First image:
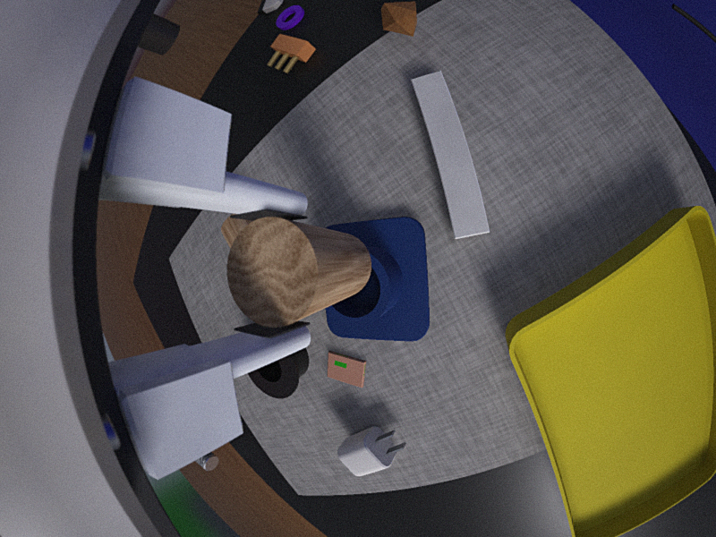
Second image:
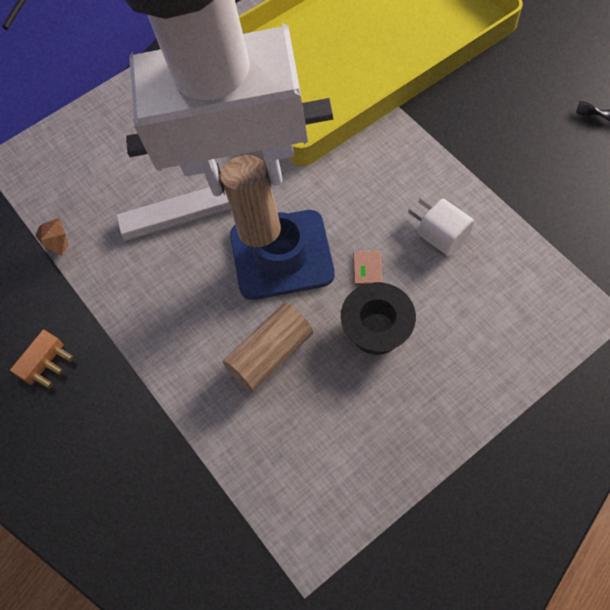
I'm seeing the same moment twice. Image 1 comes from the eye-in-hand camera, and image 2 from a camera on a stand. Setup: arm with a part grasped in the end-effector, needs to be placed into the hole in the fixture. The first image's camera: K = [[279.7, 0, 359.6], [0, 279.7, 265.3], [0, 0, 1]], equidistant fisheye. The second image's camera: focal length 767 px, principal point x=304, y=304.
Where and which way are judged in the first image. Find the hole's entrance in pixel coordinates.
x=351, y=288
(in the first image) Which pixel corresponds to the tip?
x=339, y=265
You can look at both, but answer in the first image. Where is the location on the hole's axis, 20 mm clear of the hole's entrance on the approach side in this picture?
x=332, y=295
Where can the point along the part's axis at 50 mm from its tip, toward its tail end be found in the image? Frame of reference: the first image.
x=286, y=270
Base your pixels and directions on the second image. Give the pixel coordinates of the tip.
x=259, y=230
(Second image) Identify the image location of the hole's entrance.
x=278, y=236
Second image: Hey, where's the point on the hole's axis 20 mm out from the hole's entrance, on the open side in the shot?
x=276, y=221
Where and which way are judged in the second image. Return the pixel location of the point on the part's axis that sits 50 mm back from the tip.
x=246, y=183
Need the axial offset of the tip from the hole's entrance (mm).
11.9 mm
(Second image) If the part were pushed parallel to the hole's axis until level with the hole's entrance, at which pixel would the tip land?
x=260, y=238
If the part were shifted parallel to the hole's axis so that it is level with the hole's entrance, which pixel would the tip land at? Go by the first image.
x=350, y=263
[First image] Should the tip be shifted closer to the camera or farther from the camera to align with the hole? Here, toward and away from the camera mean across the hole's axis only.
Farther
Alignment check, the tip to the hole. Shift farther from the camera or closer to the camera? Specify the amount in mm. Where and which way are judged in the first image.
Farther, 3.6 mm
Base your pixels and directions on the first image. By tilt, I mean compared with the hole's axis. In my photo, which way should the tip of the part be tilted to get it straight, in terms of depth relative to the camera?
Toward the camera
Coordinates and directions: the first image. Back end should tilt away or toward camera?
away
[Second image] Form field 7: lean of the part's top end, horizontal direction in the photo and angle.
Left, 3°
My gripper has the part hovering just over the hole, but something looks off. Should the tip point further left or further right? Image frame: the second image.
Further left.
